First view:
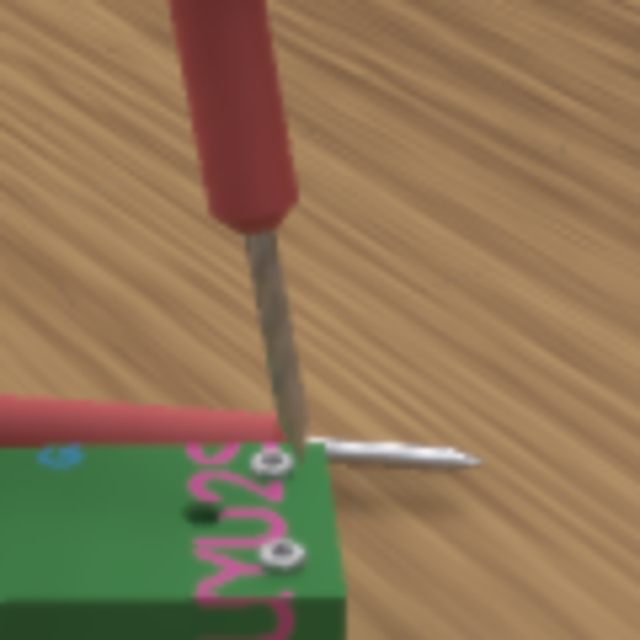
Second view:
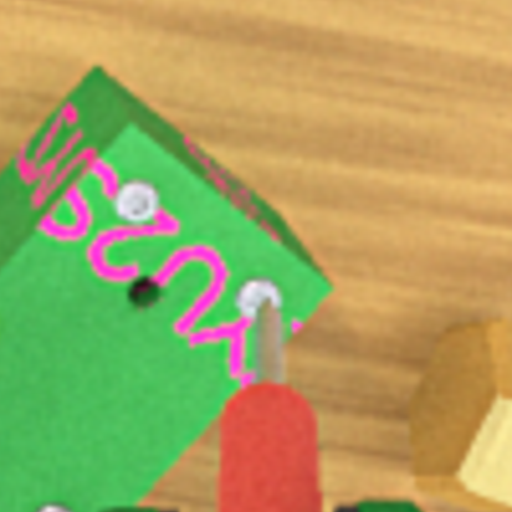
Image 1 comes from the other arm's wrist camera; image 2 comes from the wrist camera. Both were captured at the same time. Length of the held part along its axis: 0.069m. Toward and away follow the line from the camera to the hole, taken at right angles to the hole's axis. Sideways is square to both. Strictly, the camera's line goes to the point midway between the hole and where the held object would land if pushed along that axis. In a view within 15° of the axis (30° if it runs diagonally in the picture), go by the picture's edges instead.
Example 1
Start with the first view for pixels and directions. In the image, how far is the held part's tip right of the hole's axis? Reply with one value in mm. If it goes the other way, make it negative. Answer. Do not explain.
9

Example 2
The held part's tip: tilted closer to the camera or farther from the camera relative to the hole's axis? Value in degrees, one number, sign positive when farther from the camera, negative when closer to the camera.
-8

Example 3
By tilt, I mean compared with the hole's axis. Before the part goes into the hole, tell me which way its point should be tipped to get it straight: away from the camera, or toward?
Away

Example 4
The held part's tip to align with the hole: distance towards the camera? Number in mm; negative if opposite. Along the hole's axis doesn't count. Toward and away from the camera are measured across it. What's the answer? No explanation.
-5

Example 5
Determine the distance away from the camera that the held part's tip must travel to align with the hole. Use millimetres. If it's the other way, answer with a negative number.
5

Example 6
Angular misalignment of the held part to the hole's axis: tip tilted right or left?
right

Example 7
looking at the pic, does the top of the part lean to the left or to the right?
left
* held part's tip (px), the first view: (301, 461)
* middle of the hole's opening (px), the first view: (203, 513)
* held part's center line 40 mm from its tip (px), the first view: (218, 11)
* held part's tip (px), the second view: (267, 299)
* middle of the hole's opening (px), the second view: (145, 295)
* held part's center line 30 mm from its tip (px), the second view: (269, 464)
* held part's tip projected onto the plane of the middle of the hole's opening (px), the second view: (245, 264)
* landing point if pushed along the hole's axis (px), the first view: (298, 544)
